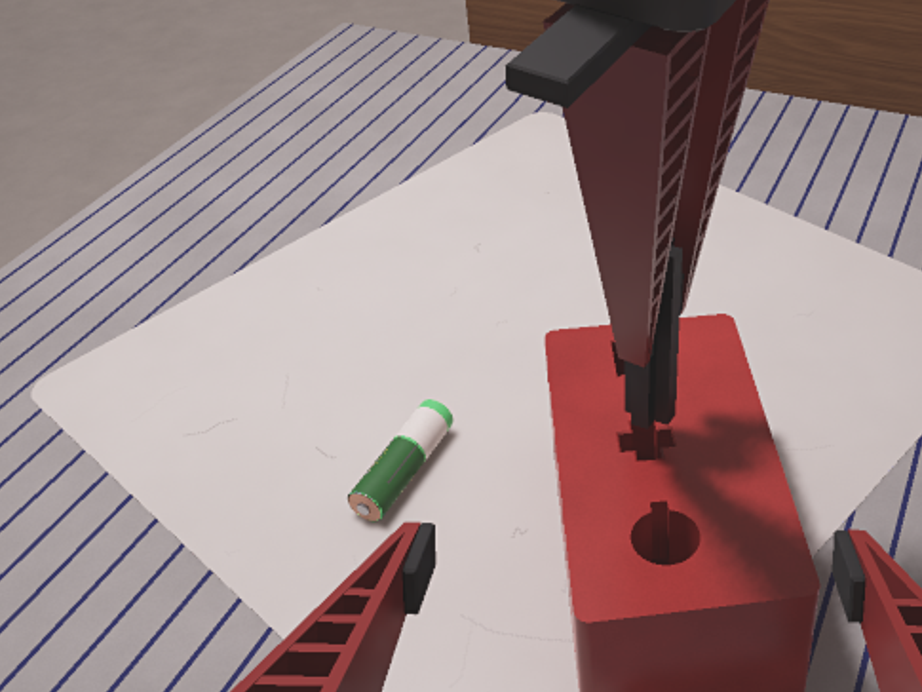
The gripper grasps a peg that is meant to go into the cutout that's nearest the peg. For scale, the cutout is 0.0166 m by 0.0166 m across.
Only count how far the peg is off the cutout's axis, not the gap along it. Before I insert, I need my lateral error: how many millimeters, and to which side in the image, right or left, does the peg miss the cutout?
1.3 mm, right

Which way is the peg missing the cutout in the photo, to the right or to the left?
It's missing it to the right.

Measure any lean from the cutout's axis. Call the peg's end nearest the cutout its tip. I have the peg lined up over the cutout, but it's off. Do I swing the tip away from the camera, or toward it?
Away from the camera.

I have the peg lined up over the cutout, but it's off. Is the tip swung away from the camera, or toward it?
Toward the camera.

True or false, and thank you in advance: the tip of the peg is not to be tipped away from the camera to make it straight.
False

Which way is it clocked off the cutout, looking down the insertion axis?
Clockwise

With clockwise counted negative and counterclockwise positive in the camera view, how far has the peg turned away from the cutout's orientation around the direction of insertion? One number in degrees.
-34.1°

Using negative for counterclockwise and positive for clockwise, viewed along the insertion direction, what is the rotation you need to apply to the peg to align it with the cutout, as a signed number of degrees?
-34.1°
